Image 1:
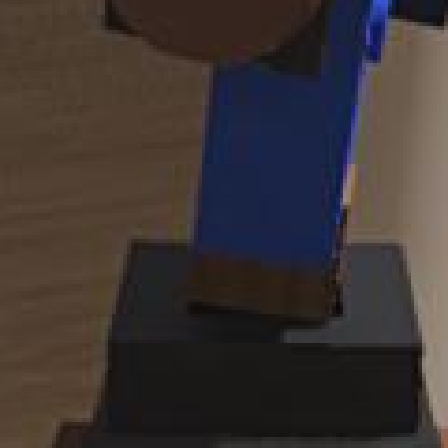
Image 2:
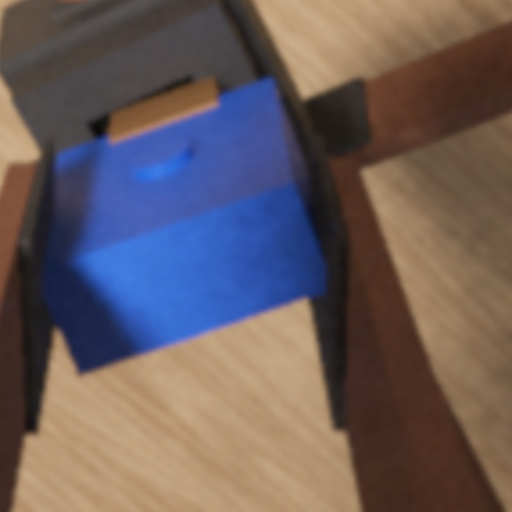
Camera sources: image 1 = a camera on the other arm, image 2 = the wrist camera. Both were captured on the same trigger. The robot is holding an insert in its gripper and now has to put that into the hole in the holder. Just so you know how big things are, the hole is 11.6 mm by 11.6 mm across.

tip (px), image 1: (265, 288)
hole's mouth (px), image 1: (265, 288)
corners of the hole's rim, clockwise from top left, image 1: (193, 262), (338, 264), (343, 316), (187, 314)
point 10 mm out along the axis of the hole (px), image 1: (267, 161)
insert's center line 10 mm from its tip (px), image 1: (282, 160)
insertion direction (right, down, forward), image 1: [-0.01, 0.90, 0.43]
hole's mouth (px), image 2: (164, 146)
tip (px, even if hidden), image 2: (182, 141)
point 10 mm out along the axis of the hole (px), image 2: (168, 189)
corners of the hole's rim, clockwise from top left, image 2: (85, 123), (191, 73), (241, 169), (138, 216)
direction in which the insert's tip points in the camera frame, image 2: [-0.01, -0.31, 0.95]
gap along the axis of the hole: 1 mm
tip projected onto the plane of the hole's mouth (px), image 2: (182, 138)
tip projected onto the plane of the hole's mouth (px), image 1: (265, 297)
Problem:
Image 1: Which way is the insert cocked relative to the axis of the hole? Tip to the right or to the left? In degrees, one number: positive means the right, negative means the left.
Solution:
-6
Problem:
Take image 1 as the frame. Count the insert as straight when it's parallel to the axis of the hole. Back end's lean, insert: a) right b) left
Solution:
a
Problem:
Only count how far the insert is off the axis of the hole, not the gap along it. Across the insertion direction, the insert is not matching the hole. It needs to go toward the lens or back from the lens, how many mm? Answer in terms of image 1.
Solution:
Back from the lens, 2 mm.
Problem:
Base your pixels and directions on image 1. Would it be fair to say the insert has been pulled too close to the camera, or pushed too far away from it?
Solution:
pulled
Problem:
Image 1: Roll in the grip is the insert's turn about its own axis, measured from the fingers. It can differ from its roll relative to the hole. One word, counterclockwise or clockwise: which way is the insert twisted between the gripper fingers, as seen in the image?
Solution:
counterclockwise
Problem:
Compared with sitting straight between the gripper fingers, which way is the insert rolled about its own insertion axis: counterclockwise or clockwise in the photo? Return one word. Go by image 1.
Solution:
counterclockwise
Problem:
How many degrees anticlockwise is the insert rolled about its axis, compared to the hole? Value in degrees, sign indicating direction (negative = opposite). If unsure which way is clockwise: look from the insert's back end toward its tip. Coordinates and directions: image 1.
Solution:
-5
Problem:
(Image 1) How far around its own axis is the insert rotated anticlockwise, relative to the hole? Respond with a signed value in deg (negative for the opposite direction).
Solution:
-5
